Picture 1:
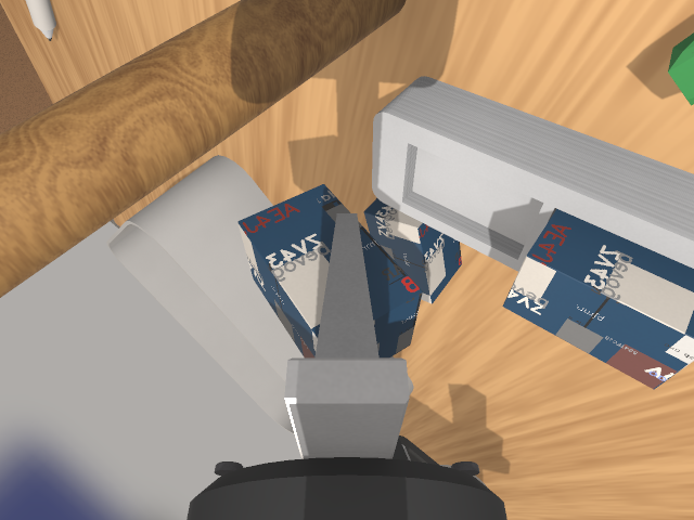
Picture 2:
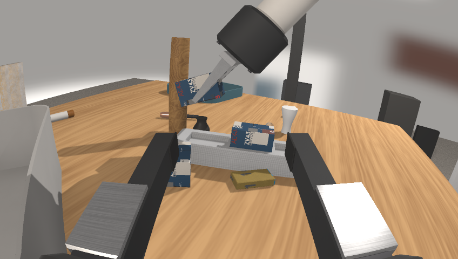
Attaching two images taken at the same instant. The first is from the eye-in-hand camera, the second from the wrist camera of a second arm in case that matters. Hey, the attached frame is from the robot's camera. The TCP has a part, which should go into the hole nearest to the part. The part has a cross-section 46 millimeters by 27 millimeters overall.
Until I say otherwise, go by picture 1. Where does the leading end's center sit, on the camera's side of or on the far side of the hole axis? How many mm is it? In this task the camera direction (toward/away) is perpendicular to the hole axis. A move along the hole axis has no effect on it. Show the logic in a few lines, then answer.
Picture 1: leading end at (367, 263), hole at (463, 202)
Picture 2: leading end at (203, 100), hole at (208, 138)
Let g be the gap along the axis, d the offset away from picture 1's camera, and s the offset to the right in picture 1
s ≈ -10.5 mm
In picture 1 it looks 30.2 mm out along the axis: 0.74 g + 0.67 d + 0.03 s = 30.2
In picture 2 it looks 43.0 mm out along the axis: 0.92 g - 0.34 d - 0.21 s = 43.0
Solving: g = 43.4 mm, d = -2.4 mm
=> camera's side, 2.4 mm

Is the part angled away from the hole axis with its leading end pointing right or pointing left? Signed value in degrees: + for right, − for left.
+19

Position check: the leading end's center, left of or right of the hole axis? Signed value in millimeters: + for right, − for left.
-10.5
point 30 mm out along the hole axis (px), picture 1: (416, 259)
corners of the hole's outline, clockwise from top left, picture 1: (407, 143), (543, 202), (517, 260), (402, 202)
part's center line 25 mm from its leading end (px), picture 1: (292, 302)
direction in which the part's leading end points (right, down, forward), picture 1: [0.84, -0.43, 0.34]
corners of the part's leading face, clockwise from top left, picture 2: (181, 107), (188, 102), (225, 93), (221, 97)
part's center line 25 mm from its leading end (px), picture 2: (198, 78)
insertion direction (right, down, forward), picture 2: [-0.09, 0.93, 0.36]
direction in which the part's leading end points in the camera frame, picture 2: [0.24, 0.93, 0.26]
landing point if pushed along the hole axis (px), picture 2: (201, 135)
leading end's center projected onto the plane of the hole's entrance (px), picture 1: (443, 178)

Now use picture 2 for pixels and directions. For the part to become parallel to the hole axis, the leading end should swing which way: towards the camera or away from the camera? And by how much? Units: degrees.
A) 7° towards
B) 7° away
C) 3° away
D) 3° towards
B

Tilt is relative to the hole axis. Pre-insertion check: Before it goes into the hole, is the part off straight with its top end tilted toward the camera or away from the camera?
Its top end is tilted 7° away from the camera.

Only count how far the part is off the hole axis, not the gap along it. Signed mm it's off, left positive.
7.4 mm

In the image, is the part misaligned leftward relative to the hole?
Yes
